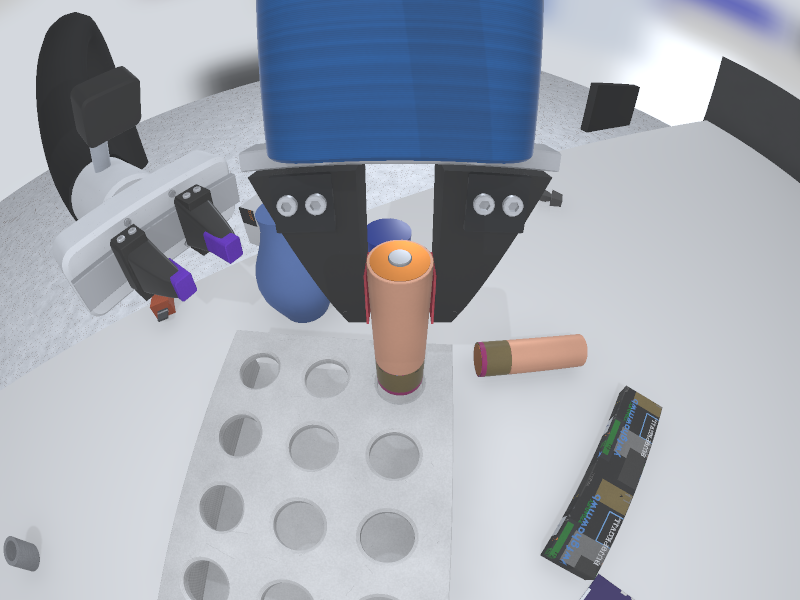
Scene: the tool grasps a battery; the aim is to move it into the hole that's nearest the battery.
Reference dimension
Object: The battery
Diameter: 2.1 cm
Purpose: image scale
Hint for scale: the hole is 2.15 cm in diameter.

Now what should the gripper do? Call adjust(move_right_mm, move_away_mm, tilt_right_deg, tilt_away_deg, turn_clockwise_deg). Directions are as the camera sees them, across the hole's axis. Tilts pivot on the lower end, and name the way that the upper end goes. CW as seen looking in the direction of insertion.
adjust(0.0, 0.0, 0, 0, 0)
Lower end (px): (399, 375)
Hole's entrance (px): (399, 381)
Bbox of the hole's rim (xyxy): [377, 362, 422, 402]
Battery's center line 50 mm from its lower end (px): (399, 302)
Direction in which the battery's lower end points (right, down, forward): [0.00, 0.67, 0.74]
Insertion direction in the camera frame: [0.00, 0.67, 0.74]
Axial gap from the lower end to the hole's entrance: 0.0056 m
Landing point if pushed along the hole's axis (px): (399, 381)
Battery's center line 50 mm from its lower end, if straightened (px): (399, 302)
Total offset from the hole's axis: 0.0000 m
